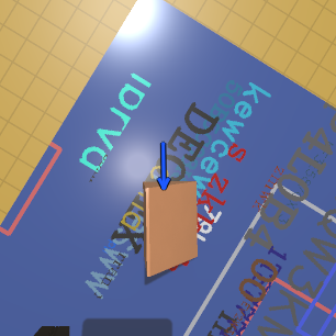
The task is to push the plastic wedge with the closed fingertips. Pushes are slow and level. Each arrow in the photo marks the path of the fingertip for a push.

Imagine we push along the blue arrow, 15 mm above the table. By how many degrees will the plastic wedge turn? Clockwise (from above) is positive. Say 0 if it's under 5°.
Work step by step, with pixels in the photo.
The push goes from (163, 143) to (163, 187).
In the photo, it goes mostly down.
The center of mass is at (164, 223).
The push's line passes through the center of mass.
Pushing down, through the center of mass, slides it with almost no turn.
Answer: 0
